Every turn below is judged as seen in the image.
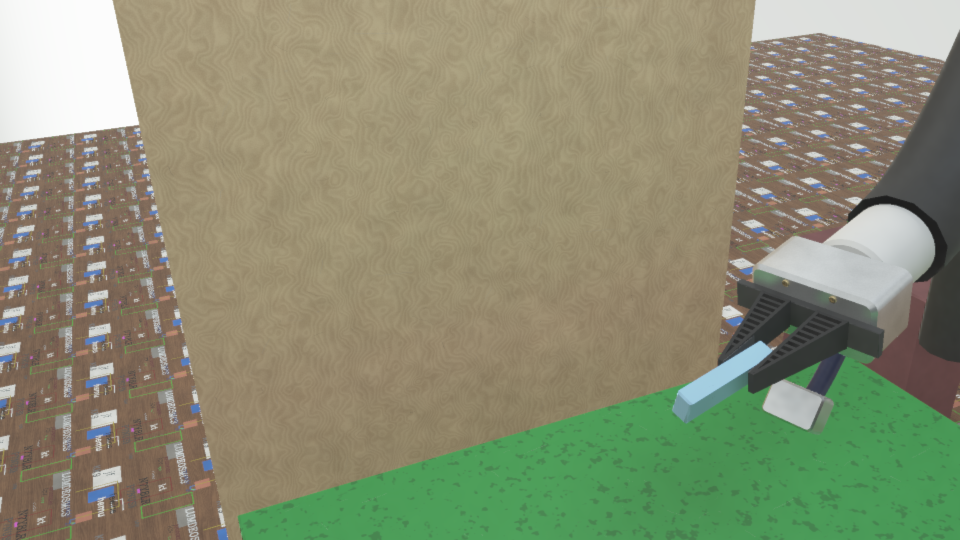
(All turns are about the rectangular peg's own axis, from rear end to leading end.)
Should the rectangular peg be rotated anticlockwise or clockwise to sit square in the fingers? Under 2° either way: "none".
anticlockwise
